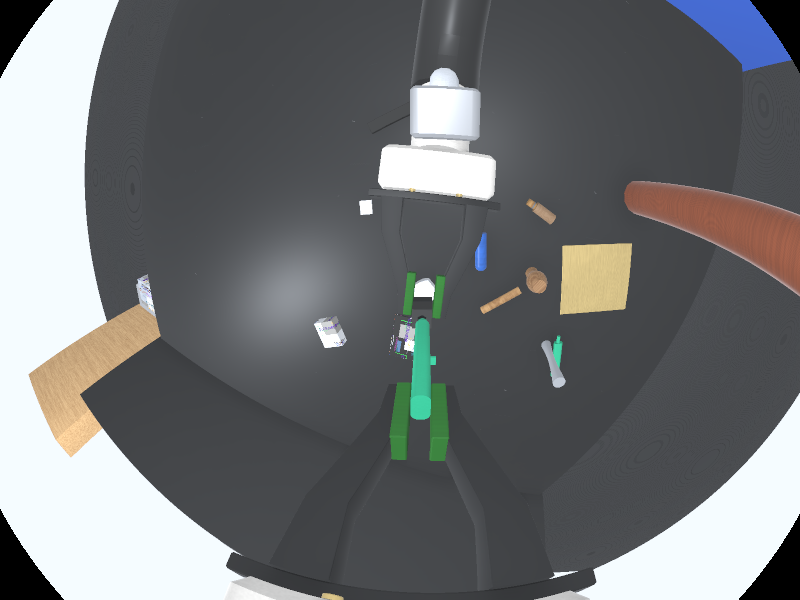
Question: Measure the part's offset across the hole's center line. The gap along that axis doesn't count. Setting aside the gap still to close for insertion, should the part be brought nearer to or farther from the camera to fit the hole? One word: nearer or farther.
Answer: farther
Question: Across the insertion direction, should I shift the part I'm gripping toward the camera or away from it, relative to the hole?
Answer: I should shift it away from the camera.
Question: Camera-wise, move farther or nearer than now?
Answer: Farther
